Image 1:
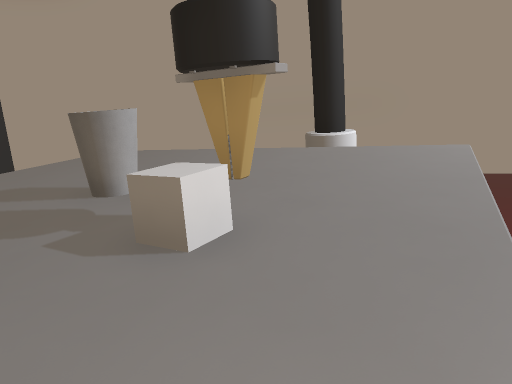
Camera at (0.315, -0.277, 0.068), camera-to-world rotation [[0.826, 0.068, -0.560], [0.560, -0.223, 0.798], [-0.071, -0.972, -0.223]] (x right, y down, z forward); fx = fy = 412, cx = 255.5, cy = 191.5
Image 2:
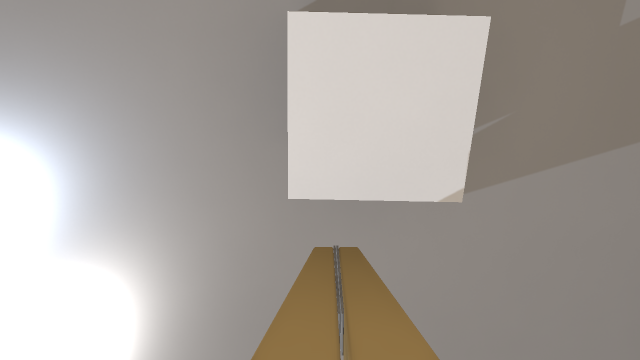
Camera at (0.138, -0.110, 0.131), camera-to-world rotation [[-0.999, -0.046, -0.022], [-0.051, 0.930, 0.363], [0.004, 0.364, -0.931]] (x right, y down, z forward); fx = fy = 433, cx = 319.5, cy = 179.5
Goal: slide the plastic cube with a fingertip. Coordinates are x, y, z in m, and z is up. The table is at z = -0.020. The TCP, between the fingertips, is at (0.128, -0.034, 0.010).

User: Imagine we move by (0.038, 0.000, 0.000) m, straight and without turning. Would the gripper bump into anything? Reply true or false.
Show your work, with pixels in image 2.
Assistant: Path of the gripper's tip: (335, 263) to (217, 258)
Height above the table: 0.030 m to 0.030 m
Nothing is in the way.
Answer: false
